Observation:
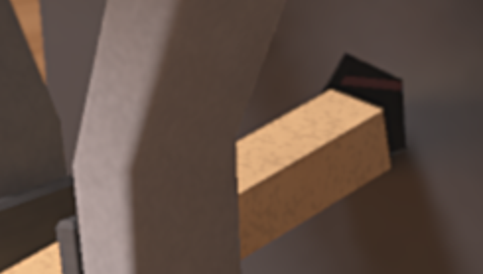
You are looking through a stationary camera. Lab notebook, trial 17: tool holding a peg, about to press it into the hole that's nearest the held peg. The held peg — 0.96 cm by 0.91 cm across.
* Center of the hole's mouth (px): [363, 110]
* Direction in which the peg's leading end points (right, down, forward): [0.64, -0.34, 0.69]
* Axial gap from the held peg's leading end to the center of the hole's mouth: 2 mm
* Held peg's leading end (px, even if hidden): [354, 135]
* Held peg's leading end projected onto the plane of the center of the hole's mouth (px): [364, 131]
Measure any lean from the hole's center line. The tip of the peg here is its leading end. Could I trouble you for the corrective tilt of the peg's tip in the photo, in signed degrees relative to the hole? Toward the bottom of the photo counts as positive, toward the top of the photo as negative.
+6°
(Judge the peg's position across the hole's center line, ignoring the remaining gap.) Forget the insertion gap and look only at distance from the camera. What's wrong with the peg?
Too far from the camera.
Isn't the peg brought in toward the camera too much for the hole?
No
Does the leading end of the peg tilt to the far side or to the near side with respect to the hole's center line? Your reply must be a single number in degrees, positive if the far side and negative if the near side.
0
